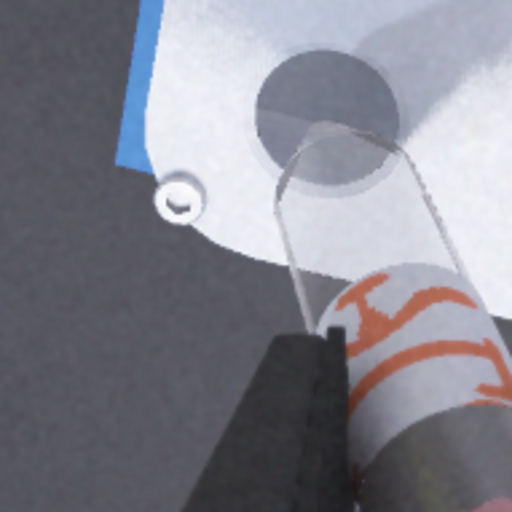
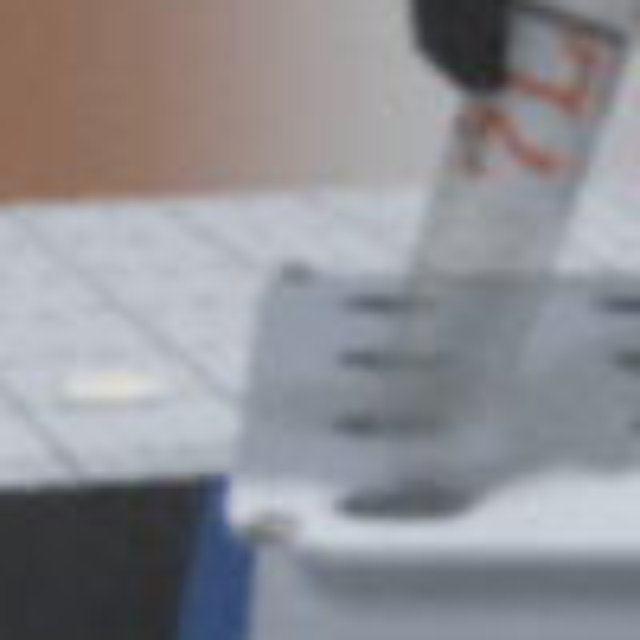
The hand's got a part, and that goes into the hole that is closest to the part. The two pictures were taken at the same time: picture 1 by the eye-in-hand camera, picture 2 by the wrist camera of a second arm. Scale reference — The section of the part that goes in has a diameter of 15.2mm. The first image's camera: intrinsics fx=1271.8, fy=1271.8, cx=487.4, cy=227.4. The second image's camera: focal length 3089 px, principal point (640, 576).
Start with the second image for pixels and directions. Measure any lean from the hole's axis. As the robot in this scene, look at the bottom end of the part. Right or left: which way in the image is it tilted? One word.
left
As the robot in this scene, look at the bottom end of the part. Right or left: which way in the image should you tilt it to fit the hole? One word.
right
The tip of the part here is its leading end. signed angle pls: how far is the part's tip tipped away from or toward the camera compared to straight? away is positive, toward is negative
+3°
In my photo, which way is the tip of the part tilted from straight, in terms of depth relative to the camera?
Away from the camera
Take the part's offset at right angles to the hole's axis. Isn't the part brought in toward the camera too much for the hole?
Yes
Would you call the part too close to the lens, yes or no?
Yes
